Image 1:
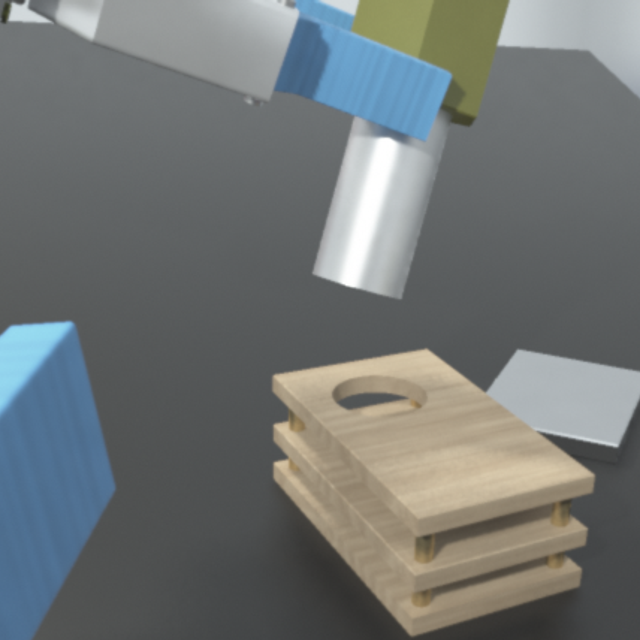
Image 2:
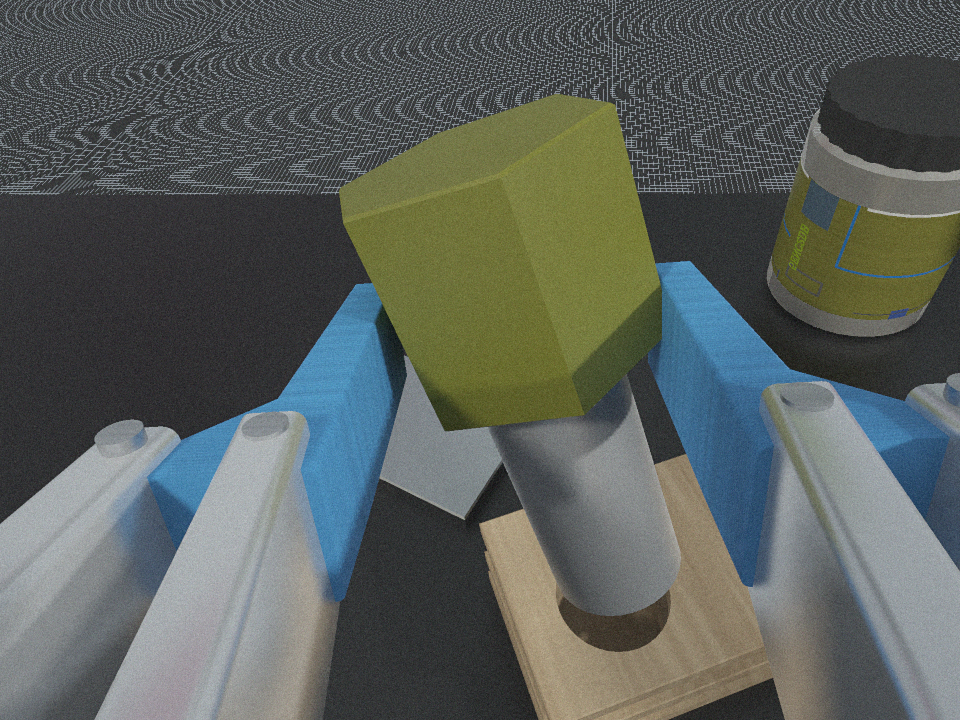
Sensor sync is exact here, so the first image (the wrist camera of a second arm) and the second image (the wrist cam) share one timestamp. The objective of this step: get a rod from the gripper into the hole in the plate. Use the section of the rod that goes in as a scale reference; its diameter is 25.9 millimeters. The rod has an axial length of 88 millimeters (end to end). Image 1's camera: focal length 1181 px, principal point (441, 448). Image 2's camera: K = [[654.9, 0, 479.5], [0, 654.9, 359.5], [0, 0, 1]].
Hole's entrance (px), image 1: (379, 395)
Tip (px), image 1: (357, 286)
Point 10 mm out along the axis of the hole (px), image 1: (381, 364)
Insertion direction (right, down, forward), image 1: [-0.06, 0.88, 0.47]
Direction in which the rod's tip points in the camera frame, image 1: [-0.28, 0.95, 0.14]
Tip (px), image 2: (616, 561)
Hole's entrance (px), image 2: (612, 593)
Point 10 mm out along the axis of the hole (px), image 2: (614, 576)
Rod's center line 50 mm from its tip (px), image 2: (542, 363)
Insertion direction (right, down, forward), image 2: [0.09, 0.68, 0.73]
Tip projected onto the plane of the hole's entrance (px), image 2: (607, 623)
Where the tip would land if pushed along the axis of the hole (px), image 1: (353, 393)
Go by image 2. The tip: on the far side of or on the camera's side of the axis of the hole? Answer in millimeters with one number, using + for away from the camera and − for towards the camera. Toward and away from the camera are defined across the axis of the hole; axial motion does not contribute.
-7.7
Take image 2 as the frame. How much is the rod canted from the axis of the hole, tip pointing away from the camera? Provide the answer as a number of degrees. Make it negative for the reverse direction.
-12
